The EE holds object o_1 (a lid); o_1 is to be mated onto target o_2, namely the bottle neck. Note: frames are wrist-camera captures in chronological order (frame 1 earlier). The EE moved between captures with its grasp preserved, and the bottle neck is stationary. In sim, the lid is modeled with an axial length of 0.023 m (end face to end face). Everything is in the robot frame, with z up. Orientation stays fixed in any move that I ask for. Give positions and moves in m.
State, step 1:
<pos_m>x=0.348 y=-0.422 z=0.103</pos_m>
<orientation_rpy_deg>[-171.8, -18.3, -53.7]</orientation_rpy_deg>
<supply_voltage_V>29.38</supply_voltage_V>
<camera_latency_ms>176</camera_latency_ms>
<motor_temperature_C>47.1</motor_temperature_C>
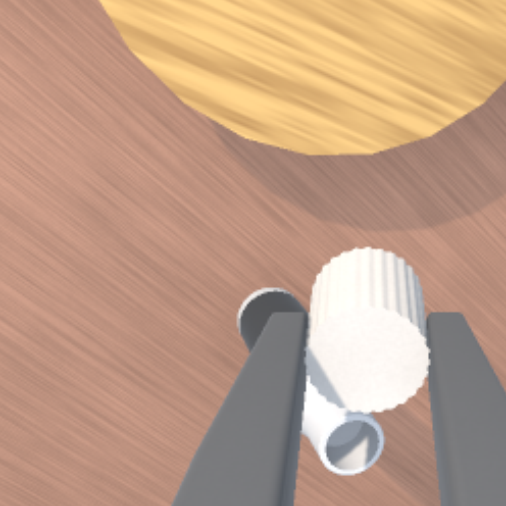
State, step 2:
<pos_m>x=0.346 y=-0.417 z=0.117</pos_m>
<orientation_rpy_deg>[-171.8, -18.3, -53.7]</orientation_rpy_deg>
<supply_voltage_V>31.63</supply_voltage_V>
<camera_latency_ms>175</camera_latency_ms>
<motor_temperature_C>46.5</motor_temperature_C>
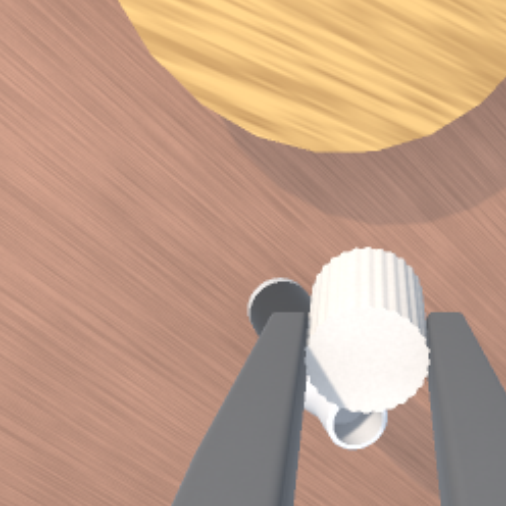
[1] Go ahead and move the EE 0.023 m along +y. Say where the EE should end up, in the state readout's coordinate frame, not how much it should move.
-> x=0.346 y=-0.394 z=0.117
